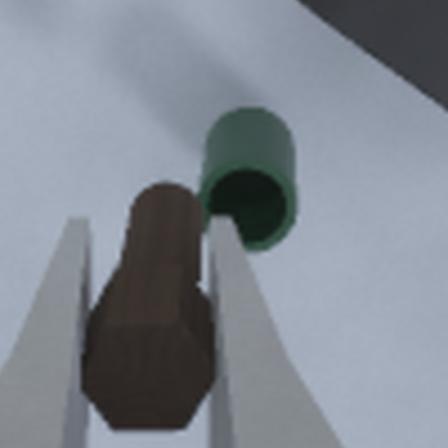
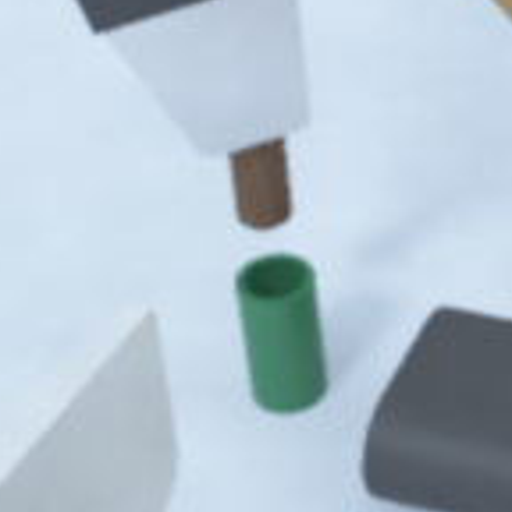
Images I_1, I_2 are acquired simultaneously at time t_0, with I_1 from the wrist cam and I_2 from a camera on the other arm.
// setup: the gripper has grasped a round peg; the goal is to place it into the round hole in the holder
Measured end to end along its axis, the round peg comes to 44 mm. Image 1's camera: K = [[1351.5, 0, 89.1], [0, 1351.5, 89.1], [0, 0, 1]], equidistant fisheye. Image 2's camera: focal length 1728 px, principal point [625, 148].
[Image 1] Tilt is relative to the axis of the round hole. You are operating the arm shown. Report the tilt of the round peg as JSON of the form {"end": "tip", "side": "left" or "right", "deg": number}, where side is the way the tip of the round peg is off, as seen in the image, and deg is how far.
{"end": "tip", "side": "left", "deg": 2}
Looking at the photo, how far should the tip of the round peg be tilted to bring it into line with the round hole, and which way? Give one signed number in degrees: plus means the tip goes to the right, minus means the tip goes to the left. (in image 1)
2°
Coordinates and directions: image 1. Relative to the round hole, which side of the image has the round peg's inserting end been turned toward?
Left
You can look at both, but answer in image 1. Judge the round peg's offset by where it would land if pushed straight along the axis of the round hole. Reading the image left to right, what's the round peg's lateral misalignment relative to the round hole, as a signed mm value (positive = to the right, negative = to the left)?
-9.5 mm
